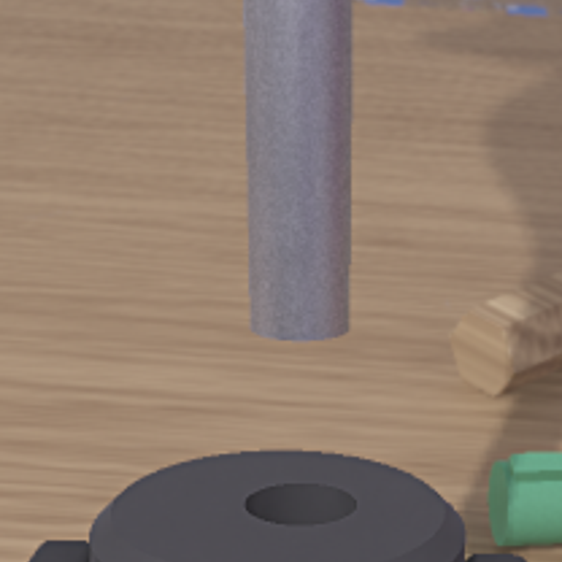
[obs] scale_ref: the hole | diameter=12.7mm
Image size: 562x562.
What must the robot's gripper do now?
It's lined up and straight, so guide it straight in.
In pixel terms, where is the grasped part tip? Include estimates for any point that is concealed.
[300, 327]
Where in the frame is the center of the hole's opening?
[300, 503]
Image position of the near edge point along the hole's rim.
[301, 525]
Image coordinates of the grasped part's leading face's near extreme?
[300, 341]
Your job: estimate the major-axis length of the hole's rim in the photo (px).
112
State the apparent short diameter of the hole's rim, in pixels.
42
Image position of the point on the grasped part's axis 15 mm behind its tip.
[299, 184]
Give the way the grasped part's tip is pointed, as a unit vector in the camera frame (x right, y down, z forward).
[-0.02, 0.91, 0.40]
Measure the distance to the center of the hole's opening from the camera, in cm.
15.8 cm
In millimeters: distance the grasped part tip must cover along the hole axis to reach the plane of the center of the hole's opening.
20.3 mm
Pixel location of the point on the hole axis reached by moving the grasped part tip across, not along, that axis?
[300, 327]
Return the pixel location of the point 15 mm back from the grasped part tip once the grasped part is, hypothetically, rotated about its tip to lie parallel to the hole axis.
[299, 184]
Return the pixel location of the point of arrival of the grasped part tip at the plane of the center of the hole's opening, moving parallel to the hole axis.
[300, 503]
